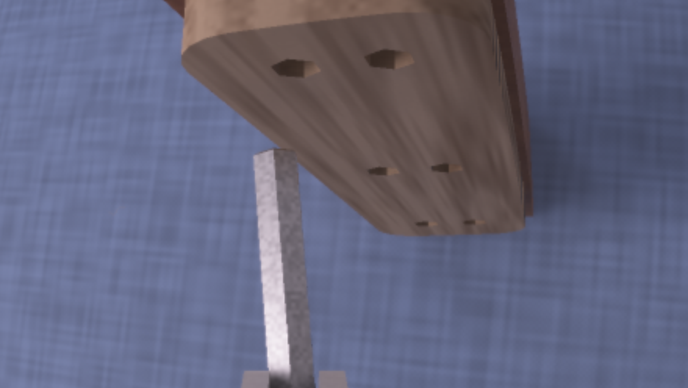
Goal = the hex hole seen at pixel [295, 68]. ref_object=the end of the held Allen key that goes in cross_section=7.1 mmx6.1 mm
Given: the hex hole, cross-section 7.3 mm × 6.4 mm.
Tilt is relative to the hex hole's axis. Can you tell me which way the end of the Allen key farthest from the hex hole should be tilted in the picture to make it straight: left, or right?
Left

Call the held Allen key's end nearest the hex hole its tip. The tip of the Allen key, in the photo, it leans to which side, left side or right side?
left

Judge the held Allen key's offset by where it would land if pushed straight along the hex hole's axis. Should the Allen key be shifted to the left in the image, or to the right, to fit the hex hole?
It should be shifted to the right.

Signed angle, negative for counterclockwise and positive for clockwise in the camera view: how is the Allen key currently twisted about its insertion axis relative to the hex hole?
15°

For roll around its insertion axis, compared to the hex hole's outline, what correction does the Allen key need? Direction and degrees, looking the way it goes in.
Counterclockwise 15°

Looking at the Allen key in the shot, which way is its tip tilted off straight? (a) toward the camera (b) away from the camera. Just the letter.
b

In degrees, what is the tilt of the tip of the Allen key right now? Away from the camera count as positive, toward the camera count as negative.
+3°

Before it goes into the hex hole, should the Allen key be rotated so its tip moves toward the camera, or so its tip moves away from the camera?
It should be rotated so its tip moves toward the camera.

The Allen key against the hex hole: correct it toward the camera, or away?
toward the camera

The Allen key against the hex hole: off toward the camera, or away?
away
